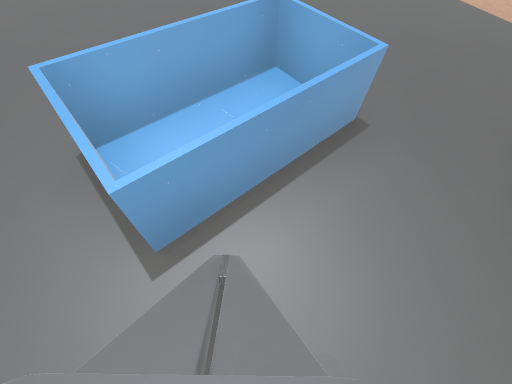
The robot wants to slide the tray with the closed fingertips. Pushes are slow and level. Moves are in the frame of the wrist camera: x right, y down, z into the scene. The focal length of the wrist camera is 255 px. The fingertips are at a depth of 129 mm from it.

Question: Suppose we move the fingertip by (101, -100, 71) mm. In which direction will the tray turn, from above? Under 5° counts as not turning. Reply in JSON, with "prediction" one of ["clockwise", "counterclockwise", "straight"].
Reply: {"prediction": "straight"}
